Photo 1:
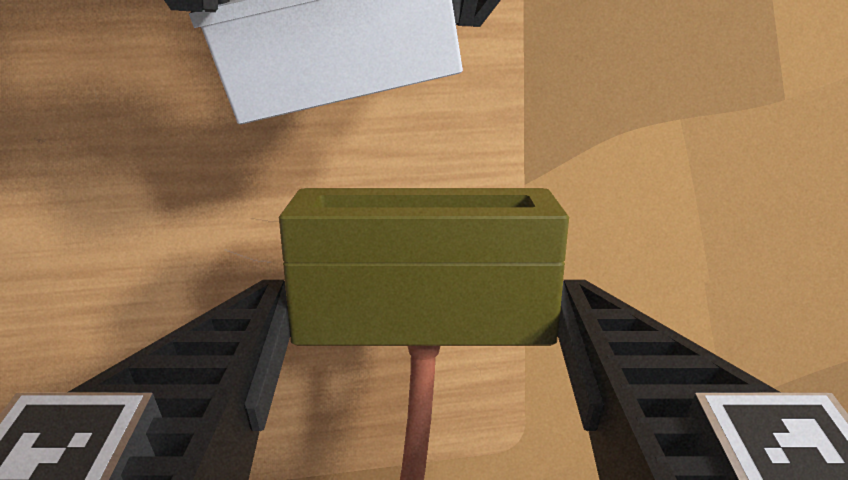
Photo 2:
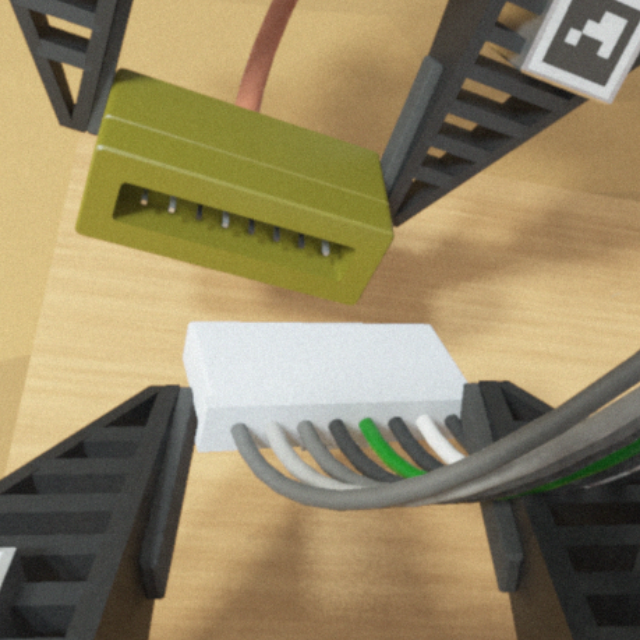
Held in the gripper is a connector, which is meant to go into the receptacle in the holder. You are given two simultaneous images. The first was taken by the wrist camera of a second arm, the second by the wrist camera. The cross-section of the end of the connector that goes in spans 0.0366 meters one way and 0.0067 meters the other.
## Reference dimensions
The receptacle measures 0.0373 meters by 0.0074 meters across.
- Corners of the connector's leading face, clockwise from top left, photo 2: (188, 320), (431, 323), (418, 358), (181, 360)
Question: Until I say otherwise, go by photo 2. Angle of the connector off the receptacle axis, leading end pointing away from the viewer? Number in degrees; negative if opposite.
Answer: 6
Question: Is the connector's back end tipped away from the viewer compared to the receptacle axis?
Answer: No
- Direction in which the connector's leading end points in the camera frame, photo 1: [0.19, 0.84, 0.51]
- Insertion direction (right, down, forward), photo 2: [-0.07, -0.69, 0.72]
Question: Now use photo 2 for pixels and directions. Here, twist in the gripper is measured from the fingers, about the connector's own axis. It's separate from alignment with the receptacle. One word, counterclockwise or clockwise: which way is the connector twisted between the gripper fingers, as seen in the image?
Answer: clockwise
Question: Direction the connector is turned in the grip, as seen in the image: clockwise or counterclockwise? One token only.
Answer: clockwise
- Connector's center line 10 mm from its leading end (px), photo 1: (333, 30)
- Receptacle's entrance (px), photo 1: (424, 201)
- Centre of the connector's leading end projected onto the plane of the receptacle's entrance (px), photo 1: (355, 198)
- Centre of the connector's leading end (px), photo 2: (312, 340)
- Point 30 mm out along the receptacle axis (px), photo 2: (232, 381)
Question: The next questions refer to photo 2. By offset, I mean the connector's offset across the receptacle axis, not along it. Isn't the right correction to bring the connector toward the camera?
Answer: Yes
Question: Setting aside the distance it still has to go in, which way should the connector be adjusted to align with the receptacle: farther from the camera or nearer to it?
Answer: Nearer
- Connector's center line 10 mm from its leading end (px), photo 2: (333, 386)
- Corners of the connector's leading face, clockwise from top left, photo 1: (243, 112), (455, 63), (463, 73), (237, 125)
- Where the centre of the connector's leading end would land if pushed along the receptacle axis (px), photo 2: (307, 260)
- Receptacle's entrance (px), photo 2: (238, 234)
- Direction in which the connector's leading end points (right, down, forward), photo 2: [-0.31, -0.59, 0.75]
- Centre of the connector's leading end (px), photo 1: (350, 93)
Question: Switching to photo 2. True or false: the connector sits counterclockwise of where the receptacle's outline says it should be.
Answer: True.
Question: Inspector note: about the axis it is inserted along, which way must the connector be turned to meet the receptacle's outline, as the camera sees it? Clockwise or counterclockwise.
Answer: clockwise
